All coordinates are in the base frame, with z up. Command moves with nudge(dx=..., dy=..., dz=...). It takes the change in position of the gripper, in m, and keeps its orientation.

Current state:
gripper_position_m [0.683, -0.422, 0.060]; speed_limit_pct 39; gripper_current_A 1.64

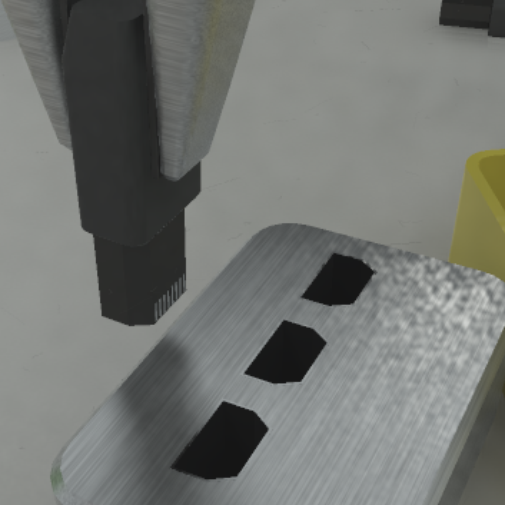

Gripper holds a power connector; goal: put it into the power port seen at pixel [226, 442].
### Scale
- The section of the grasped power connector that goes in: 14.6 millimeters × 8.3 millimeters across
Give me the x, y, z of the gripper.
[0.683, -0.422, 0.060]
